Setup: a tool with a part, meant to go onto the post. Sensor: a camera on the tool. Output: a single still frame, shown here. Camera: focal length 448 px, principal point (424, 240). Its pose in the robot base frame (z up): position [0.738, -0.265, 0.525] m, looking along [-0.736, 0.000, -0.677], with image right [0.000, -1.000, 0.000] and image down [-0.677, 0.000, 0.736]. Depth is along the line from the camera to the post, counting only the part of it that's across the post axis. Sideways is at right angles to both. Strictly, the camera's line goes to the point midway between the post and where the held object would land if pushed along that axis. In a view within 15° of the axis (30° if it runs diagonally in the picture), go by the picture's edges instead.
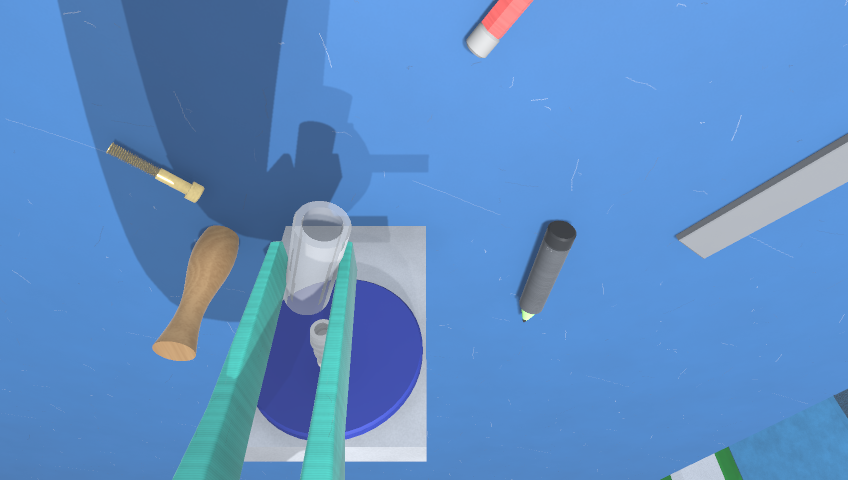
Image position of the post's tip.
(321, 329)
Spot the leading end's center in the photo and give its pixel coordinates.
(306, 294)
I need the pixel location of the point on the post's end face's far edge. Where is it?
(318, 319)
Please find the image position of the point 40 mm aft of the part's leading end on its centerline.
(320, 232)
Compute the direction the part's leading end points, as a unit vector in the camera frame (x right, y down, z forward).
[-0.30, 0.53, 0.79]
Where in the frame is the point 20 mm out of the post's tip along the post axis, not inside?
(311, 297)
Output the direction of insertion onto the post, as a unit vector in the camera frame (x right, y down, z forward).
[0.00, 0.68, 0.74]
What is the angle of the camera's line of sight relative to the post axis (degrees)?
34°
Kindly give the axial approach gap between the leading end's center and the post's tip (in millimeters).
13.6 mm
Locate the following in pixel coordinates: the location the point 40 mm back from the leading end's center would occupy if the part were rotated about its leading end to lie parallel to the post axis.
(279, 211)
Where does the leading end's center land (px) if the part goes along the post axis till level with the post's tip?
(313, 316)
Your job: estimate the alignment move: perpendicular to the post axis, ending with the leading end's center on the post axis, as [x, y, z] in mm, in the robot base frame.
[0.0, -3.7, 5.5]
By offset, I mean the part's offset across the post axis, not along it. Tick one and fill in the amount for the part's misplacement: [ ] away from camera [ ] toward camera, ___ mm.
Away from camera, 6.5 mm
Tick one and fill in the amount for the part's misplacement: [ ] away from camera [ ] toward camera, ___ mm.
Away from camera, 6.5 mm
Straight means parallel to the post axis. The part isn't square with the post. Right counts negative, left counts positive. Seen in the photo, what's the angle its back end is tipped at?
-13°
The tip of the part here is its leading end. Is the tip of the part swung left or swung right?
It's swung left.
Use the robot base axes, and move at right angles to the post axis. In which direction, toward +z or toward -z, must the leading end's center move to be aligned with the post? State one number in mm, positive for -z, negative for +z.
-5.5
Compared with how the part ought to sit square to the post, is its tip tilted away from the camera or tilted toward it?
Away from the camera
